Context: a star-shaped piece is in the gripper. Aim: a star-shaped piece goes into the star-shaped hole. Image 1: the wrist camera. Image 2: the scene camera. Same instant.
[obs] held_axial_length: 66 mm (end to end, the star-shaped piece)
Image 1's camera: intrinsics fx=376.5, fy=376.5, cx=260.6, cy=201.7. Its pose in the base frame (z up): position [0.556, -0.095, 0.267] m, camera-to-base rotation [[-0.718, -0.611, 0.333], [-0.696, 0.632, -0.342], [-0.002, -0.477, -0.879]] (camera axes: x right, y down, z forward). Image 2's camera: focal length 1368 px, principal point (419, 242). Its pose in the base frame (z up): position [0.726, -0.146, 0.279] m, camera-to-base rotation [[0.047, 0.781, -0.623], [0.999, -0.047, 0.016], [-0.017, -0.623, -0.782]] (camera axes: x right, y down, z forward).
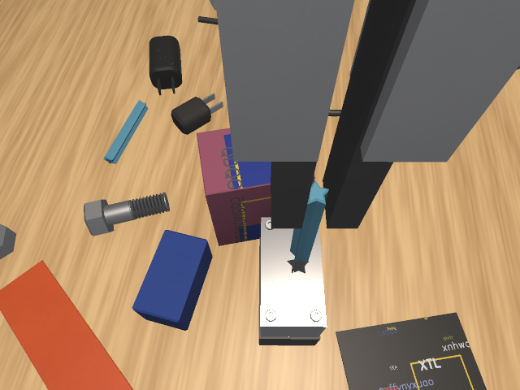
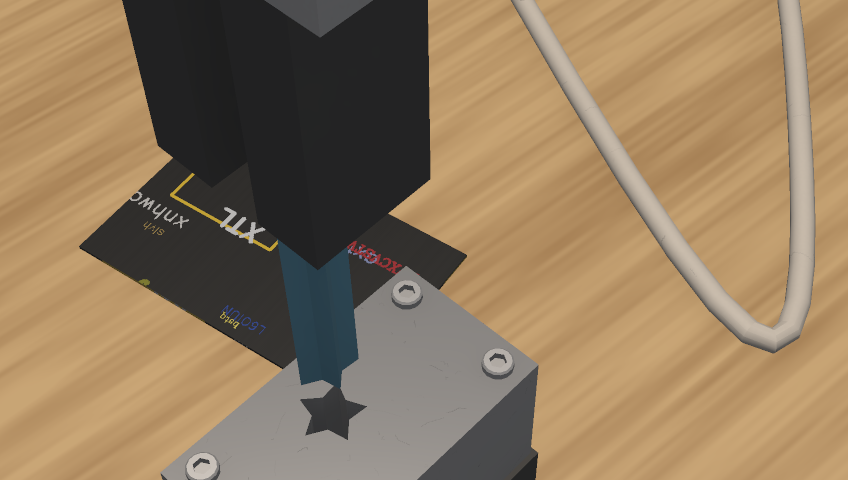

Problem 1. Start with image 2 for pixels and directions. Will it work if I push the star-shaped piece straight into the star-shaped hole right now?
Yes. It's lined up and straight, so push it straight in.
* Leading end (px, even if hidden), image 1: (300, 254)
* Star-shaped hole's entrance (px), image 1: (298, 264)
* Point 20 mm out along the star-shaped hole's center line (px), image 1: (301, 251)
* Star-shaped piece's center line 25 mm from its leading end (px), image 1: (305, 235)
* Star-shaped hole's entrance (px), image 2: (331, 412)
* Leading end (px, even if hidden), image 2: (325, 366)
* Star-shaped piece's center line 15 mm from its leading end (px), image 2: (319, 317)
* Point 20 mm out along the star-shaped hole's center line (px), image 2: (323, 352)
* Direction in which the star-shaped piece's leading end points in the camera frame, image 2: [0.02, 0.62, 0.78]
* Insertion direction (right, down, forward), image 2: [0.02, 0.62, 0.78]
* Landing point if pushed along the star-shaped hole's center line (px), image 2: (331, 412)
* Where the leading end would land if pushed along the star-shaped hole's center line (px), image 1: (298, 264)
